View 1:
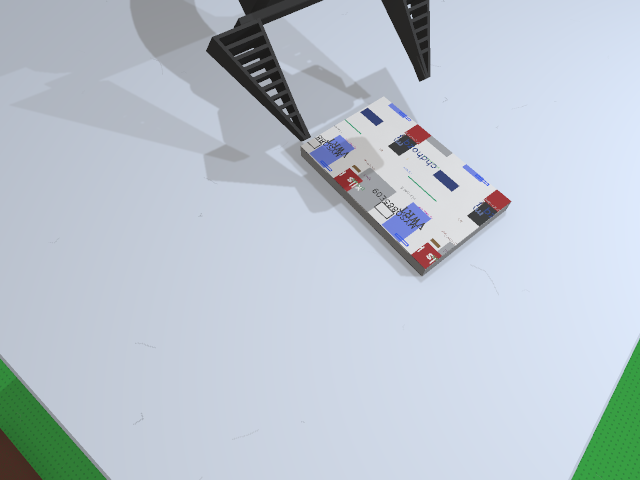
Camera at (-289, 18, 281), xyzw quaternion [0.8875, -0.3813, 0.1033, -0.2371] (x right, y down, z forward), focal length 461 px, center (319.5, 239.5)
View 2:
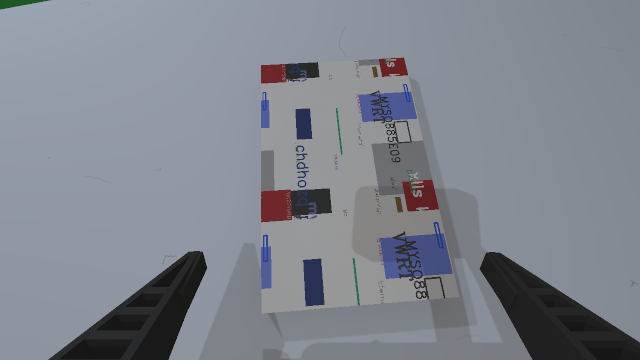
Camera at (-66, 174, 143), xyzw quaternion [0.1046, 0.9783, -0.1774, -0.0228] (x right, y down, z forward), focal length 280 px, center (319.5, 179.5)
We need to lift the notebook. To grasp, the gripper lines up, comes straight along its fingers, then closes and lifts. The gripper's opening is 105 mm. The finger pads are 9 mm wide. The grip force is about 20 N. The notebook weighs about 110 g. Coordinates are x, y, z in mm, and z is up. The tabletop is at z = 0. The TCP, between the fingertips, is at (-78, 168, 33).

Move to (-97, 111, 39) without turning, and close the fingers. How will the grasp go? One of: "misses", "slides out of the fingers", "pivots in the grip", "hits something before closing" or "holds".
misses

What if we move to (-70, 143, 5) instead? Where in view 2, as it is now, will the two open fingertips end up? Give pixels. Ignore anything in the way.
(206, 218) and (416, 219)

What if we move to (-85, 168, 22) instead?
(231, 258) and (482, 259)
